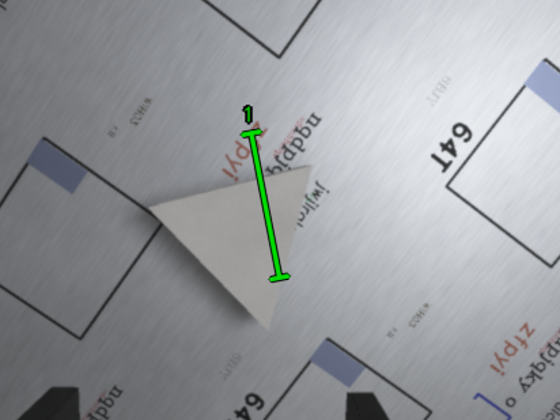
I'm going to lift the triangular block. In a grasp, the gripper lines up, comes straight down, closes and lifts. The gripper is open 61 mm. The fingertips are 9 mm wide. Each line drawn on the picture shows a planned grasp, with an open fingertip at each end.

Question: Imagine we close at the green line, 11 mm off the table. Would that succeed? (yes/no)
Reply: no
